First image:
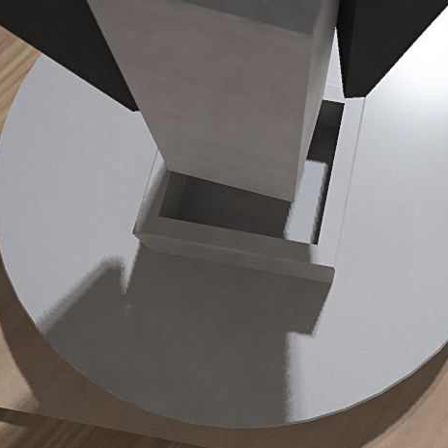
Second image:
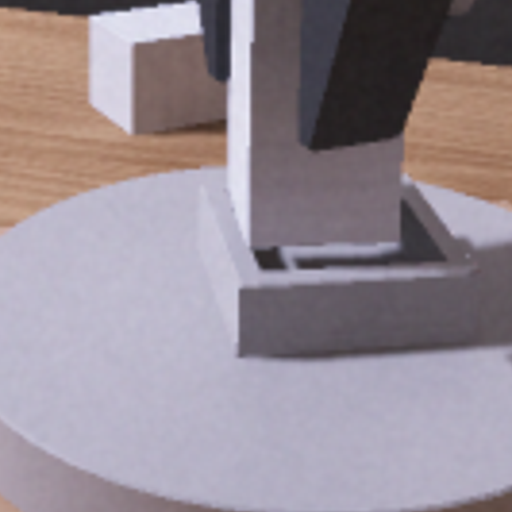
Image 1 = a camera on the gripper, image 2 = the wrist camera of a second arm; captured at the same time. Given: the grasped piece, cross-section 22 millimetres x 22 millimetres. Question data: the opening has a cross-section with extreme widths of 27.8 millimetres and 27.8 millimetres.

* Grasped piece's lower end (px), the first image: (249, 130)
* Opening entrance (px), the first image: (255, 157)
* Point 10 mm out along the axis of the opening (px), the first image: (248, 130)
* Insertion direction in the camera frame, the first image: [-0.02, 0.28, 0.96]
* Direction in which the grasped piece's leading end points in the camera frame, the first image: [-0.09, 0.27, 0.96]
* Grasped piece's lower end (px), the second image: (310, 217)
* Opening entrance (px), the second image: (331, 224)
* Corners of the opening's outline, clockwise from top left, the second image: (225, 191), (393, 183), (448, 261), (260, 272)
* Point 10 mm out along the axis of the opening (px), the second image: (335, 164)
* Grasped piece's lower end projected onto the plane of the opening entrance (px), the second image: (309, 230)
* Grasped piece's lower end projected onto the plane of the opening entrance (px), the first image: (250, 136)

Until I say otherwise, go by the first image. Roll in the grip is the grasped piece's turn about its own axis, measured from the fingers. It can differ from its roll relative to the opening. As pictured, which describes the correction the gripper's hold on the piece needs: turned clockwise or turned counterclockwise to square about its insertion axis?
It needs to be turned counterclockwise.

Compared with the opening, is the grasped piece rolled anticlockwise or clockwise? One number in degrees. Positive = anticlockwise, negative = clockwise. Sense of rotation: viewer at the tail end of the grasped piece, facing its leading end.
-3

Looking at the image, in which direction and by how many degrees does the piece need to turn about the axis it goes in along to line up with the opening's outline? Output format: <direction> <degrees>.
counterclockwise 3

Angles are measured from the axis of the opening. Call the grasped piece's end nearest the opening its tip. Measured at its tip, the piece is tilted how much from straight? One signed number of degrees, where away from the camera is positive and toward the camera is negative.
+2°

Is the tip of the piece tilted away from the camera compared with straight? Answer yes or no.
yes

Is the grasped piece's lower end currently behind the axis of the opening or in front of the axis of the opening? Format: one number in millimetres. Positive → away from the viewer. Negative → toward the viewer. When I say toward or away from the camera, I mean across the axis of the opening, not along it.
+4
